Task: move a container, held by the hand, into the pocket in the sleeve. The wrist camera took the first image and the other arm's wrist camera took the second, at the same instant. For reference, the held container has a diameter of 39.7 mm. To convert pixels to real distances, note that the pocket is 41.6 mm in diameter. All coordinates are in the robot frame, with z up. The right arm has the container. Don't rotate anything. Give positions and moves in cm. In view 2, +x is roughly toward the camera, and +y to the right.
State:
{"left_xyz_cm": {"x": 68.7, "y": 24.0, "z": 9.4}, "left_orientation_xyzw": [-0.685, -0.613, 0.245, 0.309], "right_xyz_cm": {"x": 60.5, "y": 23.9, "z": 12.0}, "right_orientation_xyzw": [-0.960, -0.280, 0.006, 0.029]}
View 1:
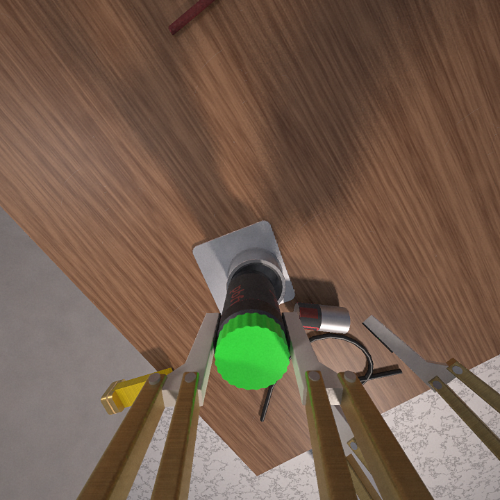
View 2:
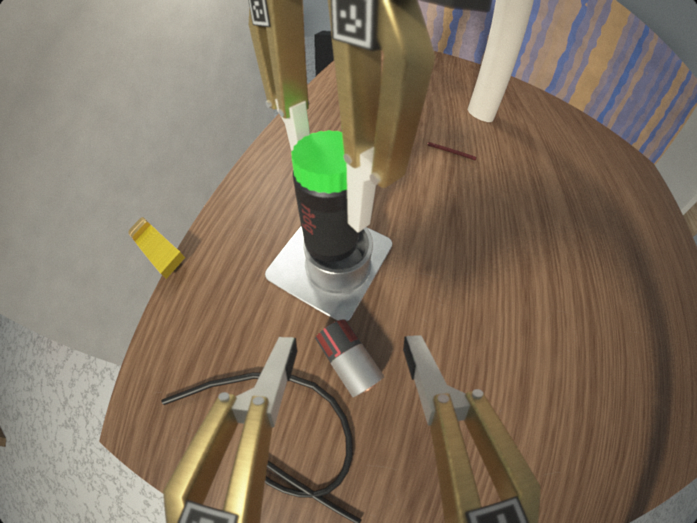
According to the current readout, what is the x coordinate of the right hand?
60.5
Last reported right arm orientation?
[-0.960, -0.280, 0.006, 0.029]
